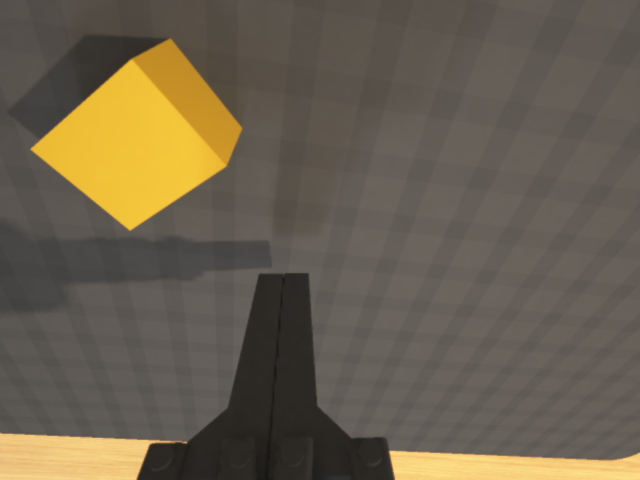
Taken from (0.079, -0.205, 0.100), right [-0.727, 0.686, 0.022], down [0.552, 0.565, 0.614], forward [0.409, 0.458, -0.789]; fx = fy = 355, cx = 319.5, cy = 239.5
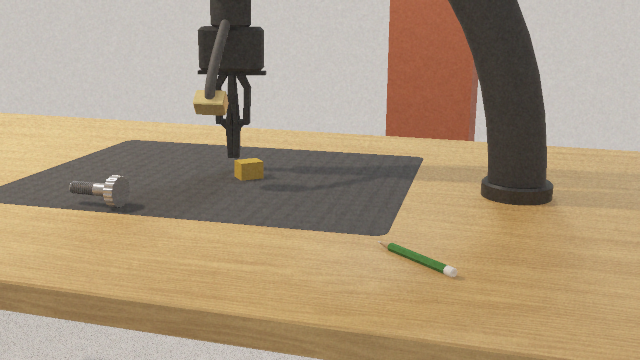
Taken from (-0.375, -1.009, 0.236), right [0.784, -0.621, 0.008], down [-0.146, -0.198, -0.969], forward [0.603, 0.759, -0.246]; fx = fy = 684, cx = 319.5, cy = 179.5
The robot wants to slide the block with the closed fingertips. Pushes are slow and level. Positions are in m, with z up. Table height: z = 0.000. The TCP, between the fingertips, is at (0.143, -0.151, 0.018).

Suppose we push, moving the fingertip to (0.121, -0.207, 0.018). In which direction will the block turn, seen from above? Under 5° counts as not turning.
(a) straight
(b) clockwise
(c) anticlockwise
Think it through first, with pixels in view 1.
The push goes from (285, 287) to (172, 115).
In view 1, it goes mostly up.
The center of mass is at (149, 137). Projected to the push's height, it's at (141, 146).
The push's line passes right of the center of mass.
Pushing up, right of the center of mass, turns it counterclockwise.
Answer: c

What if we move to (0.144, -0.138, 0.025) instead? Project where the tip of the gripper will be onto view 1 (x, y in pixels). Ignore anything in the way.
(309, 322)

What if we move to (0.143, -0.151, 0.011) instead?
(286, 274)

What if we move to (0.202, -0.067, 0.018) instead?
(325, 429)

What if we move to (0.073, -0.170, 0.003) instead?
(422, 71)

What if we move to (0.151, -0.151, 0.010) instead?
(271, 282)
